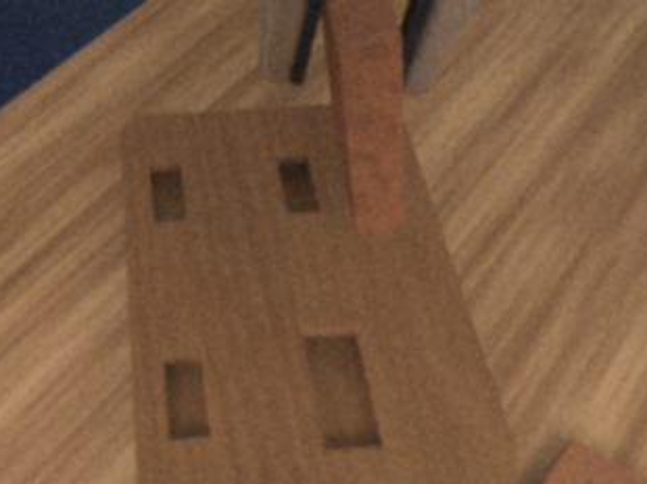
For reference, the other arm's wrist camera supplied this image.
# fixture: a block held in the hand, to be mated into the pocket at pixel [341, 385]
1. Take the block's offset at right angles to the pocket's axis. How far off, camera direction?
19 mm too far from the camera.
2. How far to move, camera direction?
19 mm toward the camera.
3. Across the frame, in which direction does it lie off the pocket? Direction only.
left
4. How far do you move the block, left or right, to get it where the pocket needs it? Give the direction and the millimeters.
5 mm right
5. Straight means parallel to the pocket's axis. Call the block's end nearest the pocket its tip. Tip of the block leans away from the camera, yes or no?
Yes
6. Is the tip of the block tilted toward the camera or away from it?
away
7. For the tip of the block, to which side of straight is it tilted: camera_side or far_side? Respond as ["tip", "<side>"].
["tip", "far_side"]
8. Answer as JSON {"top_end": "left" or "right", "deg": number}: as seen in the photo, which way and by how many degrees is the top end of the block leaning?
{"top_end": "left", "deg": 12.9}
